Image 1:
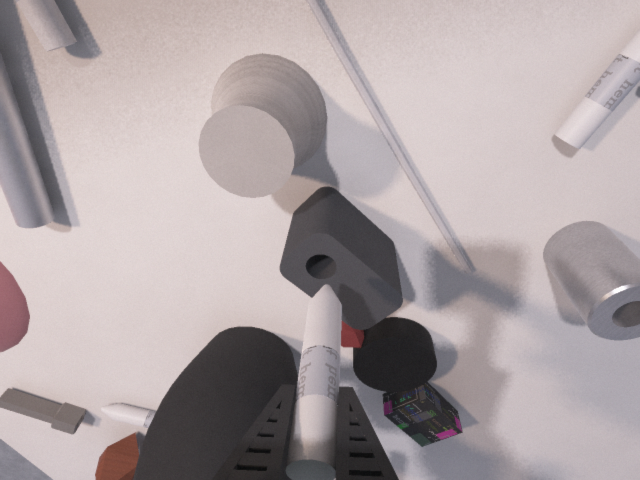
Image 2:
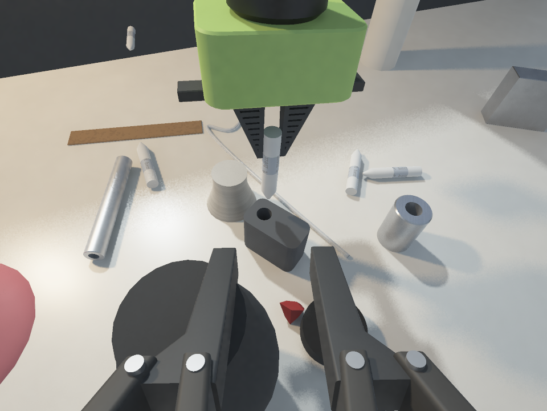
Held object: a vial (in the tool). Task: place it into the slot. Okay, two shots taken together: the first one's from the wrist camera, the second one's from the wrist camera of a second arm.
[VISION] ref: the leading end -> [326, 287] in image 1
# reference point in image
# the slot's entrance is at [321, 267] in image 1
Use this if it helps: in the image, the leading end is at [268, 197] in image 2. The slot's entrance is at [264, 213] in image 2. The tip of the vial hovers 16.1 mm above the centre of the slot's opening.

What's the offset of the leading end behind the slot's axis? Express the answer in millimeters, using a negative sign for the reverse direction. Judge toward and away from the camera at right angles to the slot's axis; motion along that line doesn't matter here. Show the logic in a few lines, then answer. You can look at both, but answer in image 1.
Image 1: leading end at [326, 287], slot at [321, 267]
Image 2: leading end at [268, 197], slot at [264, 213]
Let g be the gap along the axis, d the offset away from image 1's camera, and s the offset to the right in image 1
s ≈ 2.8 mm
In image 1 it looks 7.0 mm out along the axis: 0.61 g + 0.8 d - 0.01 s = 7.0
In image 2 it looks 12.4 mm out along the axis: 0.58 g - 0.81 d + 0.09 s = 12.4
Solving: g = 16.1 mm, d = -3.5 mm
Final answer: -3.5
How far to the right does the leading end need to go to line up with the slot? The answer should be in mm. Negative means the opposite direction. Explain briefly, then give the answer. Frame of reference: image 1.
Leading end at [326, 287], slot at [321, 267]
Gap along the axis ≈ 16.1 mm
Pushed straight in, it lands at [329, 260]
Its miss has a component of 7.2 px to the right
Scale that way ≈ 2.55 px/mm
Offset = 7.2 / 2.55 = 2.8 mm
Final answer: -2.8
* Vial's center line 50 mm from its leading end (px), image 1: [315, 416]
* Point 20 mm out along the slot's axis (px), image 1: [317, 301]
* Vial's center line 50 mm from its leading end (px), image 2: [271, 149]
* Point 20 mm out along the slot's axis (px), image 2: [265, 198]
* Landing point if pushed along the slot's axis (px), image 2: [267, 210]
